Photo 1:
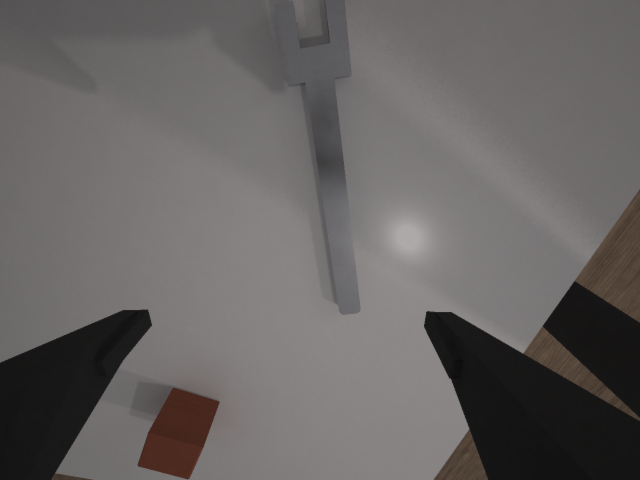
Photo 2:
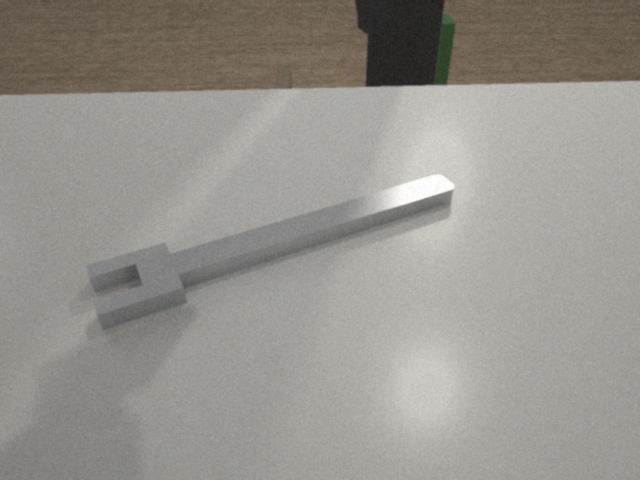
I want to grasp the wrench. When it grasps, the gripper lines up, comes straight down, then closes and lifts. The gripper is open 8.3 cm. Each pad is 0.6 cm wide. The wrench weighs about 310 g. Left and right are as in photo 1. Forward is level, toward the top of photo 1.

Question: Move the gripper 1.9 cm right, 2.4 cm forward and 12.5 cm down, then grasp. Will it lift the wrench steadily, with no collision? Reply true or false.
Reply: true

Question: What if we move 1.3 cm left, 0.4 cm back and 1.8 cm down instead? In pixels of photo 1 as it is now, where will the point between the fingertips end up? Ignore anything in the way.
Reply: (259, 295)

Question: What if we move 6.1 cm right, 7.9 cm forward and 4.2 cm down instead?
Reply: (473, 44)

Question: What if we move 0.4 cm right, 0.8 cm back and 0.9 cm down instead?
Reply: (302, 319)

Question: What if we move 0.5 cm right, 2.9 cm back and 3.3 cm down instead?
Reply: (309, 325)

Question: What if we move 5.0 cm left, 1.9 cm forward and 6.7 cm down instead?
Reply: (197, 200)

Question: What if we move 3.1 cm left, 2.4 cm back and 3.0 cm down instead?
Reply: (225, 320)

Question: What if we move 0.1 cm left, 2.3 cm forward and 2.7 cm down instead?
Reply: (290, 217)
